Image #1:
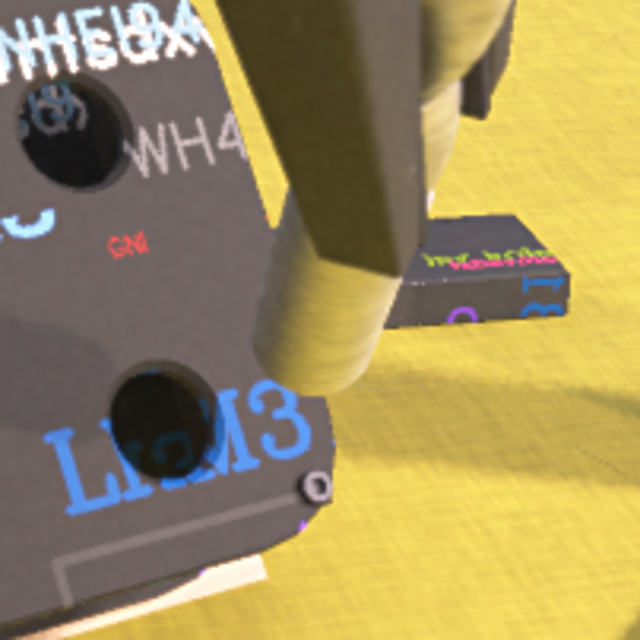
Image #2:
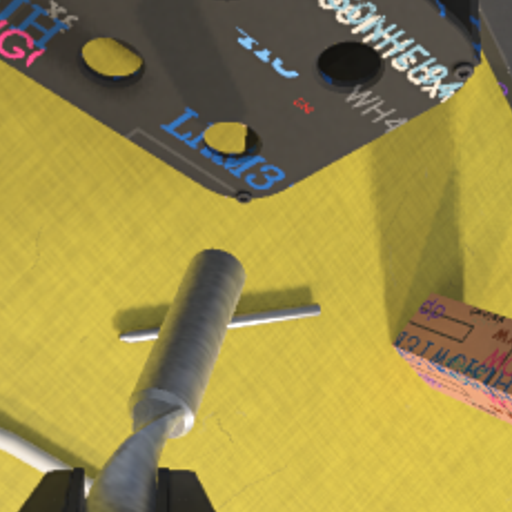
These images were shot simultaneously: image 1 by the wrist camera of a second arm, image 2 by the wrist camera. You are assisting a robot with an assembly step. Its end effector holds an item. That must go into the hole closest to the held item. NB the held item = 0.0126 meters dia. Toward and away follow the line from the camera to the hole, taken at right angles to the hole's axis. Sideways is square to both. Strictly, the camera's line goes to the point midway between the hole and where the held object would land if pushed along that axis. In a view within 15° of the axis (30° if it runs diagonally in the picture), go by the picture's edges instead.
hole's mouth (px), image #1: [165, 422]
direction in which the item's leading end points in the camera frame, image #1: [-0.19, 0.32, 0.93]
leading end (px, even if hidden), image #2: [218, 269]

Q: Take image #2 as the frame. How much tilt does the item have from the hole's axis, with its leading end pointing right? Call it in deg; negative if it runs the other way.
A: 10

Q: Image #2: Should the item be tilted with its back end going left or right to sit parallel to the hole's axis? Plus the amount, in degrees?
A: right, 10 degrees
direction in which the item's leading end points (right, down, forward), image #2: [0.28, -0.64, 0.71]
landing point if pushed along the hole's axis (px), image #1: [166, 421]
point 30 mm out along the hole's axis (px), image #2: [219, 251]
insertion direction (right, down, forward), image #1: [-0.55, 0.27, 0.79]
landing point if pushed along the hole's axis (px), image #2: [230, 143]

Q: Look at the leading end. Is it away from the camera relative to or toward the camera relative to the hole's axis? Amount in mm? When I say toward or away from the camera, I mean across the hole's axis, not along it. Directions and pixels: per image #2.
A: 0.0 mm

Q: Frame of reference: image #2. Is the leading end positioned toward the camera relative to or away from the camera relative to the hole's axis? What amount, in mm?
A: 0.0 mm
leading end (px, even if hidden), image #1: [311, 341]
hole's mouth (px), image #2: [230, 143]

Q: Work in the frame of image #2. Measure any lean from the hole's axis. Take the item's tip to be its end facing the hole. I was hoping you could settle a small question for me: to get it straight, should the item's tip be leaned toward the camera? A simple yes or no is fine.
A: Yes

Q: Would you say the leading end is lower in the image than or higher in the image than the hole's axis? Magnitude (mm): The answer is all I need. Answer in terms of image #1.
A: 0.0 mm
